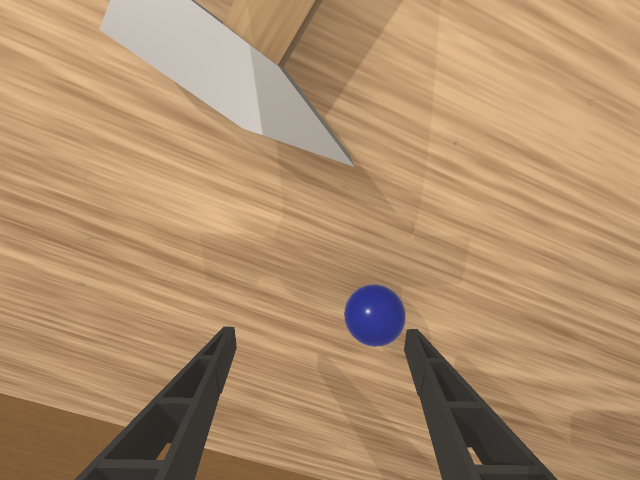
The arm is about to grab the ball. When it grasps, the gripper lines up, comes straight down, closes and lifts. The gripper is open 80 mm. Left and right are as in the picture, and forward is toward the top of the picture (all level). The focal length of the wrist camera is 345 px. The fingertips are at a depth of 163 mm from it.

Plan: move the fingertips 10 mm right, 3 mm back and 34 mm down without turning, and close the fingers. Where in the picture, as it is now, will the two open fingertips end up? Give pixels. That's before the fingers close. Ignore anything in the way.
(268, 302) and (409, 304)

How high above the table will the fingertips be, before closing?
14 mm

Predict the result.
It's held firmly, and lifts cleanly.

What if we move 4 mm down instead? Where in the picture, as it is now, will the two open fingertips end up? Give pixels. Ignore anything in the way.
(237, 331) and (403, 333)
